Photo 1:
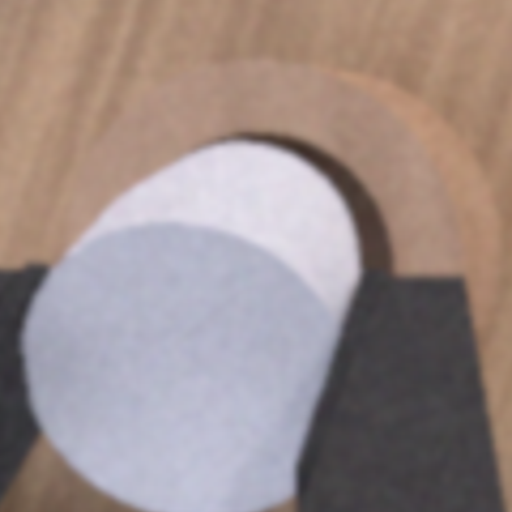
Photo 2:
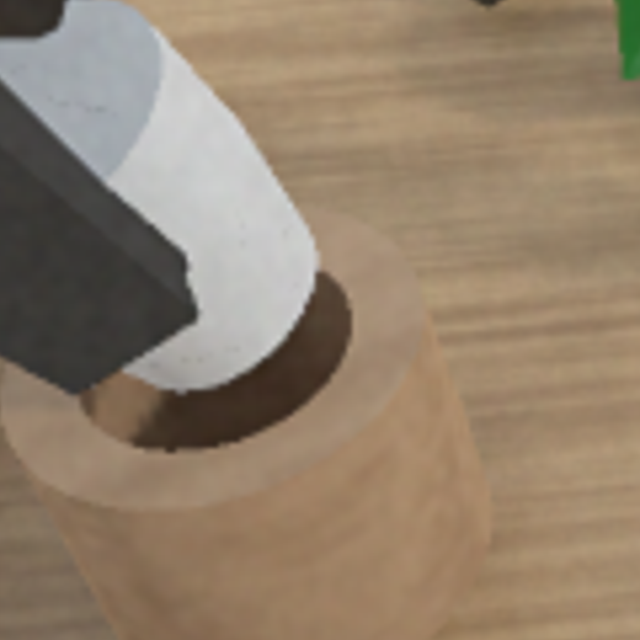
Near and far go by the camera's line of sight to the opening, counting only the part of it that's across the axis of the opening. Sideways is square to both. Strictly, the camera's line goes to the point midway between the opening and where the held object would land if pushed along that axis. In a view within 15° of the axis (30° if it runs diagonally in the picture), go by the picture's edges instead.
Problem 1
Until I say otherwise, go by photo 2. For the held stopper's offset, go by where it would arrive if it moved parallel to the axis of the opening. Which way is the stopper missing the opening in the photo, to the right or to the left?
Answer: It's missing it to the right.
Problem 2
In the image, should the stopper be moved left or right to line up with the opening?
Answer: Left
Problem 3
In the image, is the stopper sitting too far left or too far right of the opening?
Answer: Right
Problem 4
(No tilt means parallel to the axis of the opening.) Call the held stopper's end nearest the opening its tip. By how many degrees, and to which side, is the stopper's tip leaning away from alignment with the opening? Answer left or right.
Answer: 19 degrees, right
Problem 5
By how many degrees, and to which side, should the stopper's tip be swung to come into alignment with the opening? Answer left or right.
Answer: 19 degrees, left
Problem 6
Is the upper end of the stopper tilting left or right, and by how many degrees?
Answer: Left, 19 degrees
